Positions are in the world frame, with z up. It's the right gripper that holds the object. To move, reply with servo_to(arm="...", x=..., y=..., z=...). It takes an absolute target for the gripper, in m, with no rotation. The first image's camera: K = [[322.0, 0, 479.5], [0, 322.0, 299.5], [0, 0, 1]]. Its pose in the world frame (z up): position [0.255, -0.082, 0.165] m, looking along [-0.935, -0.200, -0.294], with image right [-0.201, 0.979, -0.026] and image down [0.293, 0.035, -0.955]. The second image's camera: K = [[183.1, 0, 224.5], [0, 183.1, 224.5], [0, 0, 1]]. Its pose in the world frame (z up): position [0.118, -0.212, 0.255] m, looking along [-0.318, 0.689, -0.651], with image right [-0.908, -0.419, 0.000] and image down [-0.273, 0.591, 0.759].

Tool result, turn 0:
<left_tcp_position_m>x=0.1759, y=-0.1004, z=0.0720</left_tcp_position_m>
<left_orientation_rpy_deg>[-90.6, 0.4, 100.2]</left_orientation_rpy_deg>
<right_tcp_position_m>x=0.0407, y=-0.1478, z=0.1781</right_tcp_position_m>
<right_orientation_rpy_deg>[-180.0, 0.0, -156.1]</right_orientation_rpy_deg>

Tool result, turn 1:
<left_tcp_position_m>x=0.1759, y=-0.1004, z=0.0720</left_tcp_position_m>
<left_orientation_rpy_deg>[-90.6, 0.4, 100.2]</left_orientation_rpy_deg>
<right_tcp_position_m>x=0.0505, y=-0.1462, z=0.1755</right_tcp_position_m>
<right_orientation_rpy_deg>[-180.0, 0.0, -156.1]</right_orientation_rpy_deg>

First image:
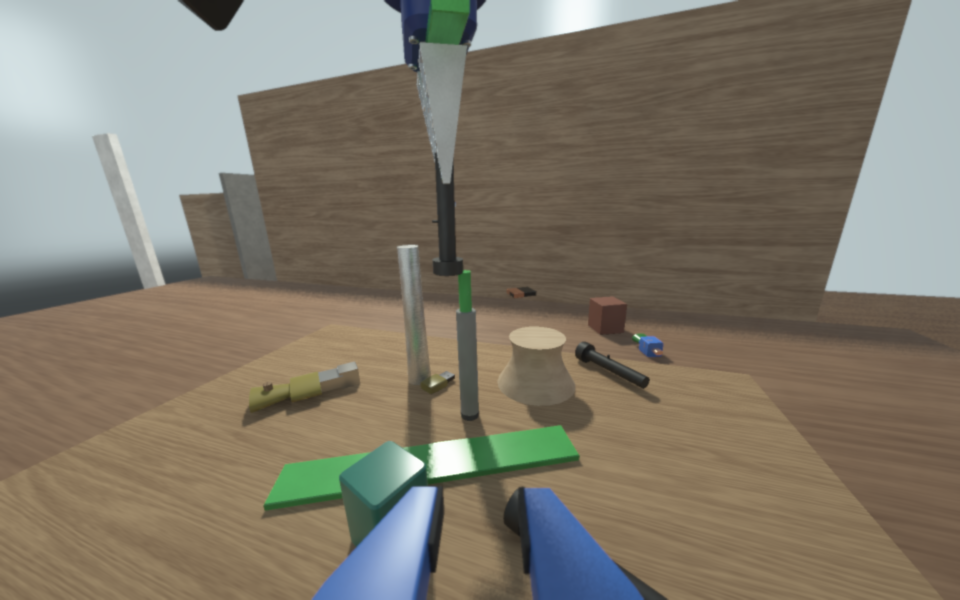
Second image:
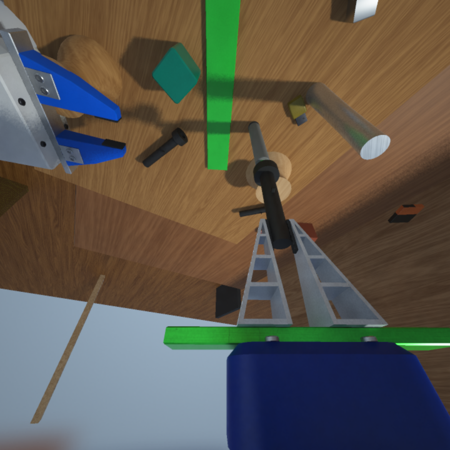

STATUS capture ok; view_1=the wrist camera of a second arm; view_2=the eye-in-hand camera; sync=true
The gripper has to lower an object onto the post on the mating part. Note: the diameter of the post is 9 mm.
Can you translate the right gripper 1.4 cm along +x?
servo_to(arm="right", x=0.0645, y=-0.1462, z=0.1755)

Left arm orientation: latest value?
[-90.6, 0.4, 100.2]
